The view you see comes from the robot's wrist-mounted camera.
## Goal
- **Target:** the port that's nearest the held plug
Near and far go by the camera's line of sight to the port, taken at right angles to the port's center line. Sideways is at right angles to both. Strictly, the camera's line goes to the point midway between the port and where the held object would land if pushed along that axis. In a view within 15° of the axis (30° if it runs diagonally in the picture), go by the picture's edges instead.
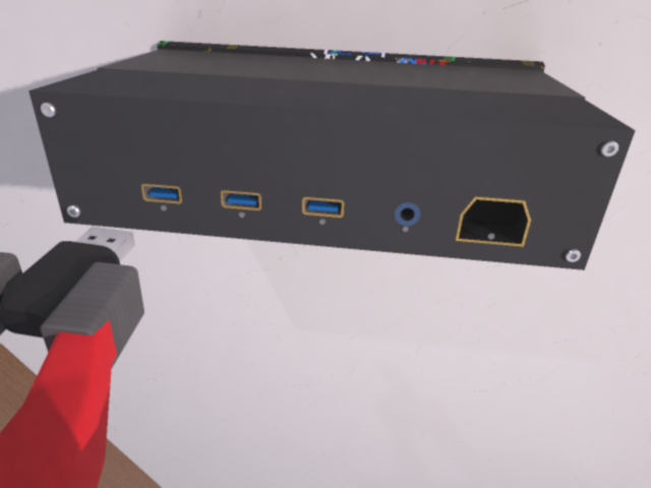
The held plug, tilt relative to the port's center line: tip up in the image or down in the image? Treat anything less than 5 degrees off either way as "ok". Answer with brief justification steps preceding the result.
Tip at (114, 235)
30 mm back along its center line: (45, 303)
If it were straight, that would be at (45, 298)
The difference has a component of 3.3 px down in the image
At about 4.73 px/mm, that's 3.3 / 4.73 = 0.7 mm
Its tail end leans asin(0.7 / 30) = 1° that way, so its tip points up in the image
Final answer: ok
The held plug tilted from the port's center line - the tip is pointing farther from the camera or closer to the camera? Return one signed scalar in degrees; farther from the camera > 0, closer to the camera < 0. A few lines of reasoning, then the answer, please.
If it were straight, the held plug would be seen about 42° from end-on
It's seen about 44° from end-on
Its tail end leans 44 - 42 = 2° farther from the camera, so its tip points closer to the camera
Final answer: -2
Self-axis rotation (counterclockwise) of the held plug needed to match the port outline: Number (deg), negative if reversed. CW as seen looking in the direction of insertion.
3
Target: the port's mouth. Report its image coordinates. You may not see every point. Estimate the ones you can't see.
(161, 193)
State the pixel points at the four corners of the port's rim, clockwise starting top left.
(143, 185), (178, 188), (180, 201), (145, 198)
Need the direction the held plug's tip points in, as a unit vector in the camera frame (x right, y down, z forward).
[0.14, -0.52, 0.84]
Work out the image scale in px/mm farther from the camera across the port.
2.5
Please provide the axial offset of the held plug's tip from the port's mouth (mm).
32.6
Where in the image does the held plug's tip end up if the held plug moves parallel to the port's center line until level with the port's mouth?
(163, 190)
